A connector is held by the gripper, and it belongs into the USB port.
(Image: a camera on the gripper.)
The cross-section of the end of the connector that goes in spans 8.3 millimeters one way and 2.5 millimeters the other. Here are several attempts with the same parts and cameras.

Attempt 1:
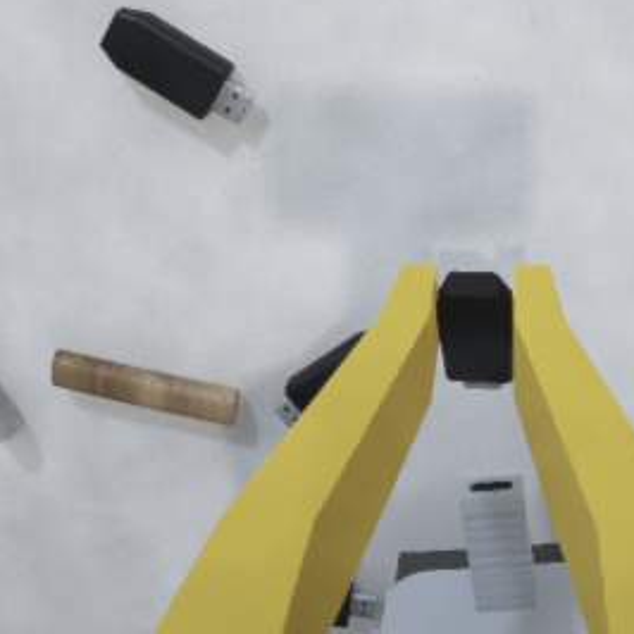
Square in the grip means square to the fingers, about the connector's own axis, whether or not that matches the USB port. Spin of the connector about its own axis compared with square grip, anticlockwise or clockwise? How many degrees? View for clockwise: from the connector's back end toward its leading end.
3 deg clockwise
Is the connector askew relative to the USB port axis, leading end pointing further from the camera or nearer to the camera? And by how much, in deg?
30 deg further
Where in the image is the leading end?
(483, 384)
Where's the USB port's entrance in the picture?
(491, 486)
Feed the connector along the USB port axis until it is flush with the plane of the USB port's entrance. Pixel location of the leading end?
(495, 482)

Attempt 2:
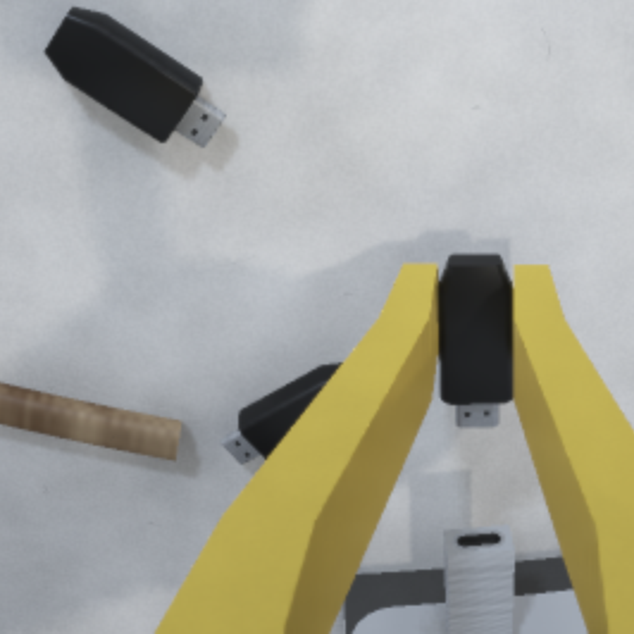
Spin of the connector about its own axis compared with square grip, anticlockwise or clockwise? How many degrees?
2 deg anticlockwise
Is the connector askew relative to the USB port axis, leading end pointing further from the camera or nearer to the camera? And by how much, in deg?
6 deg nearer
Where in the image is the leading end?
(477, 425)
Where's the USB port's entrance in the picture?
(479, 540)
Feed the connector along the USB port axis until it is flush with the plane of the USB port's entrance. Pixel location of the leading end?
(476, 519)

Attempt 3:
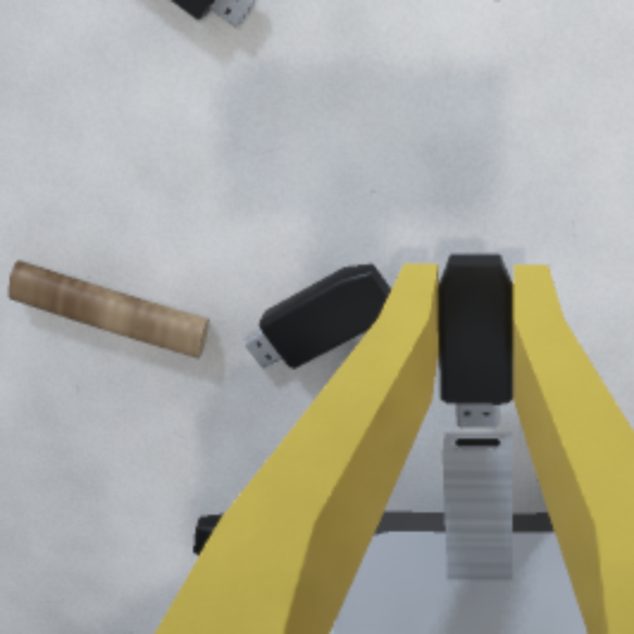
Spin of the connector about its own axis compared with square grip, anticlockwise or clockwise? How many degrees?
0 deg
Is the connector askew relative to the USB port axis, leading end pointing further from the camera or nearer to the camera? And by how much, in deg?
0 deg
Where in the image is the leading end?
(477, 425)
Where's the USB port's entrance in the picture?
(477, 442)
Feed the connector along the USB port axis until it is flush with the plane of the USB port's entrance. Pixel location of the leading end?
(477, 442)

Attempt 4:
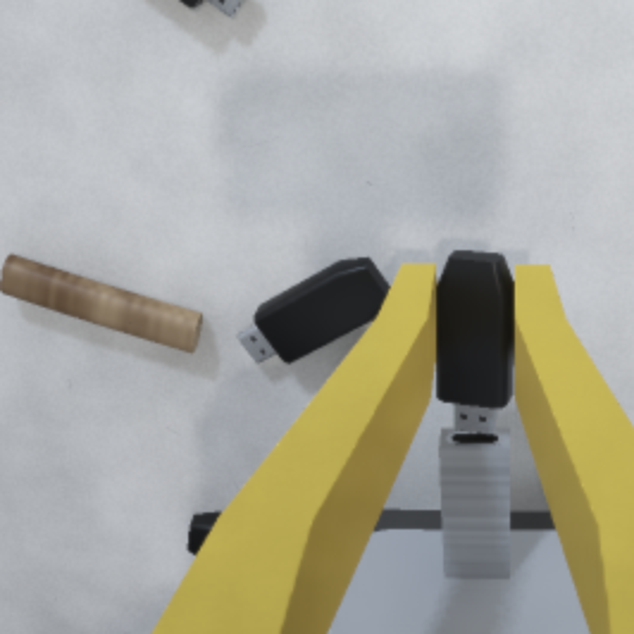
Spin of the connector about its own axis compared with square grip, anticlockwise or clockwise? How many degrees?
14 deg clockwise
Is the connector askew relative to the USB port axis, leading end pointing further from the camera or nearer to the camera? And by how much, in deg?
6 deg nearer
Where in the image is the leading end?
(474, 430)
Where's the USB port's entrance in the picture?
(475, 438)
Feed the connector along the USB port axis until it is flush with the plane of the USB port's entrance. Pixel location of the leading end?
(474, 438)

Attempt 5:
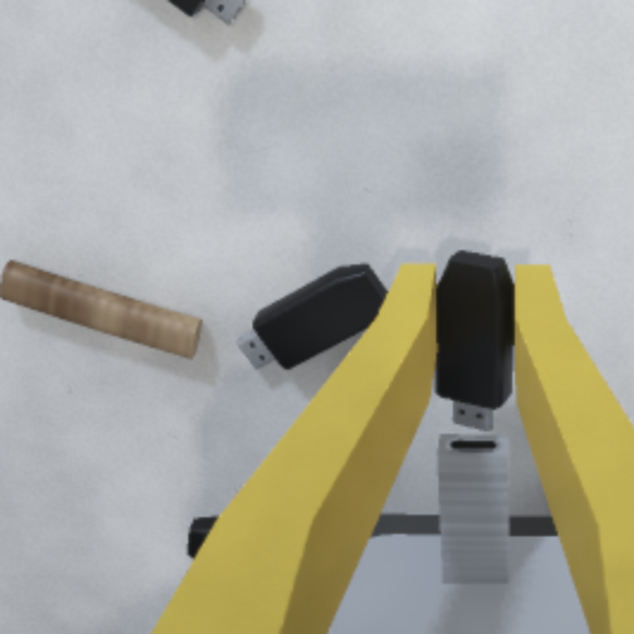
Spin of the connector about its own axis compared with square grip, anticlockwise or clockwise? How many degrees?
20 deg clockwise
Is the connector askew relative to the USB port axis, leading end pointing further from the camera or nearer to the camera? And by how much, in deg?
0 deg
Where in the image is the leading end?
(472, 425)
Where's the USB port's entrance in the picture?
(473, 445)
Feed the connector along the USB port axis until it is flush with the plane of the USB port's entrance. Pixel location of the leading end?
(472, 438)

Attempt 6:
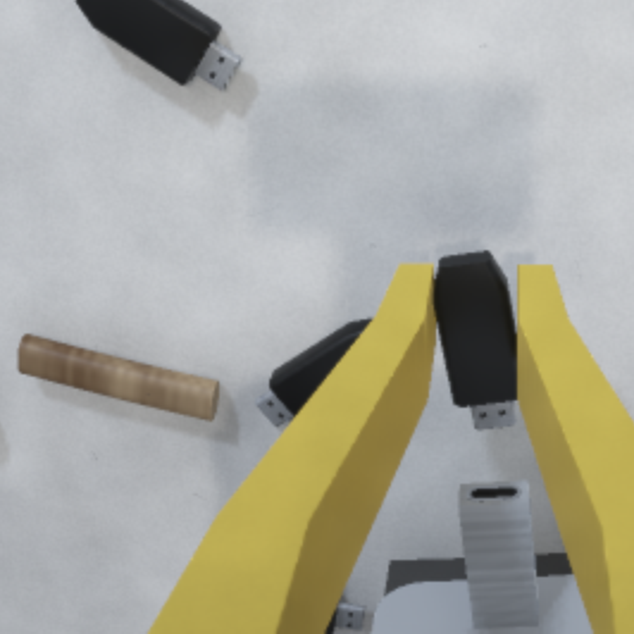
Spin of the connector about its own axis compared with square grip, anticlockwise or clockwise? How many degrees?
0 deg
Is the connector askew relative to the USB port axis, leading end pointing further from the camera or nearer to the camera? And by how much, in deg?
1 deg nearer
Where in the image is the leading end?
(495, 425)
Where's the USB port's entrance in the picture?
(493, 493)
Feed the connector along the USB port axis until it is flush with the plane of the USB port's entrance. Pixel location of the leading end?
(500, 476)

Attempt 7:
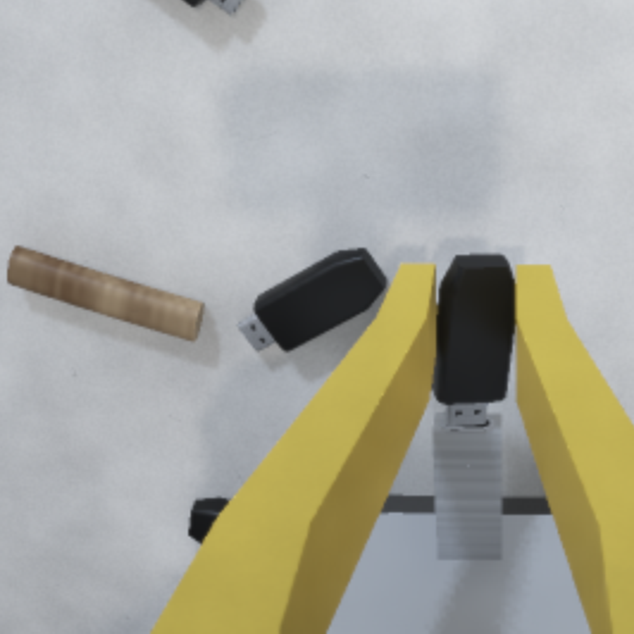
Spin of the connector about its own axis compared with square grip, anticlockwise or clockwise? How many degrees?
16 deg anticlockwise
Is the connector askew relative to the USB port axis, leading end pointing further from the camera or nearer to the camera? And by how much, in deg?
2 deg further
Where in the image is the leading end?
(465, 422)
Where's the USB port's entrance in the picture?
(467, 423)
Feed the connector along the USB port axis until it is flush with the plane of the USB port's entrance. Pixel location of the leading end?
(465, 433)

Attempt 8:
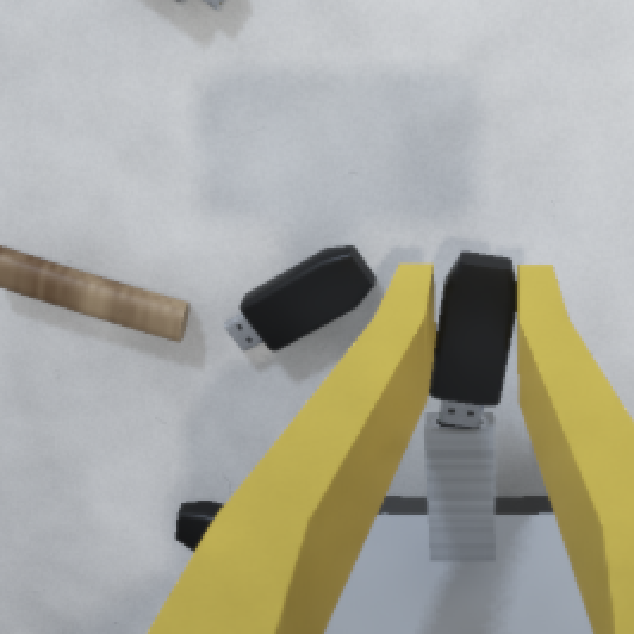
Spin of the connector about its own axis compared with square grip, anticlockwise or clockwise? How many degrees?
0 deg
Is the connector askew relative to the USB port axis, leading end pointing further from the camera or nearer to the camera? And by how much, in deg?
1 deg further
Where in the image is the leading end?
(459, 422)
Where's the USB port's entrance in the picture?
(459, 422)
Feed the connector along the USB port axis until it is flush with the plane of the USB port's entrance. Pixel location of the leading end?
(459, 426)
